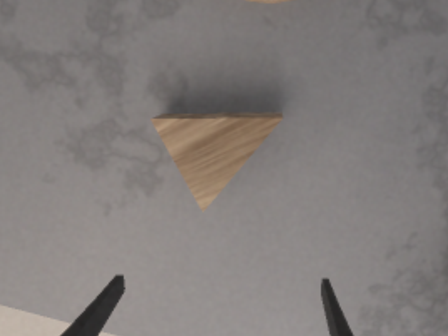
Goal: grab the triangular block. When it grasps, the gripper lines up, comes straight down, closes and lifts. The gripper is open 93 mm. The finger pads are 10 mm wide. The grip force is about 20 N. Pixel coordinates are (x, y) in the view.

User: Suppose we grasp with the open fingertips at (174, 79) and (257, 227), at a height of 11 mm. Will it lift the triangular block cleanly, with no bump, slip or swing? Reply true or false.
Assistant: true
